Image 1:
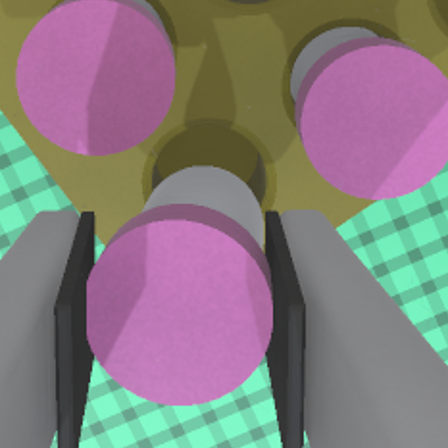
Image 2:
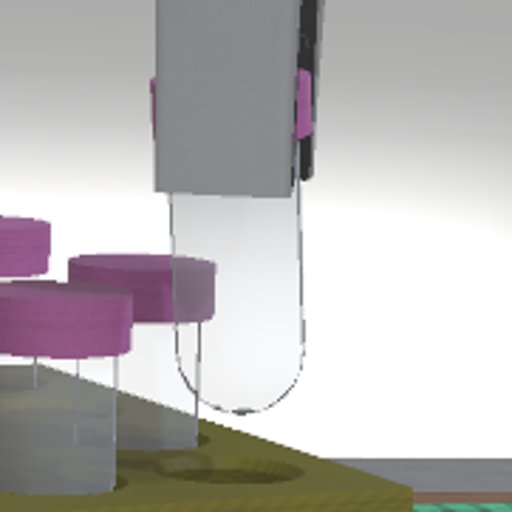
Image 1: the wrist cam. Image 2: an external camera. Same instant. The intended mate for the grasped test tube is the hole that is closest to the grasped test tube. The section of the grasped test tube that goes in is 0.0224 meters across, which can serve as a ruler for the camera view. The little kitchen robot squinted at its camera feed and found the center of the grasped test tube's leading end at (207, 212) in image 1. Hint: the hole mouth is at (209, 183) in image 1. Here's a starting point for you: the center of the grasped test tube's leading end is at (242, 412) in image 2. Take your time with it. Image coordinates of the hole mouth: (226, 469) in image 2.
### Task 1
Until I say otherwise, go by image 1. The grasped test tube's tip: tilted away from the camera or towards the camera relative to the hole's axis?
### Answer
away
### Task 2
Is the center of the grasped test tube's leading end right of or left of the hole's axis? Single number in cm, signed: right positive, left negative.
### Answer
-0.10
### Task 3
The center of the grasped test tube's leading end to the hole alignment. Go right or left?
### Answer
right
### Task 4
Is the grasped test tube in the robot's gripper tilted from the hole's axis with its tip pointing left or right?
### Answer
right
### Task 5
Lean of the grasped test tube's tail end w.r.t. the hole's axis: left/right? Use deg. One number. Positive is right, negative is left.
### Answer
-5.3
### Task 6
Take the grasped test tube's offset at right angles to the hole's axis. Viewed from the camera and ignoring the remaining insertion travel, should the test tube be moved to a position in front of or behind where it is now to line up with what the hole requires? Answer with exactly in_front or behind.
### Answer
in_front
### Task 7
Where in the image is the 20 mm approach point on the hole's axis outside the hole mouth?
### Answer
(212, 214)
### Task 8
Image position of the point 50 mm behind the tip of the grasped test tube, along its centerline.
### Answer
(182, 295)
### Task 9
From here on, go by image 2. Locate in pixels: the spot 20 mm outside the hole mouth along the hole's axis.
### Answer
(230, 355)
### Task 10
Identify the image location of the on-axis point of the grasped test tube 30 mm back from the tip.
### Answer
(236, 241)
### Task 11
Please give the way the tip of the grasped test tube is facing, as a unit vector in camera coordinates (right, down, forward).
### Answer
[0.05, 0.95, 0.32]
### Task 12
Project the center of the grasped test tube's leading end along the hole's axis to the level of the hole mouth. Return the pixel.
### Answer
(240, 471)
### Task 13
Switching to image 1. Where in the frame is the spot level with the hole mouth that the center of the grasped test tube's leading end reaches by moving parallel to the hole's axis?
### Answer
(205, 196)
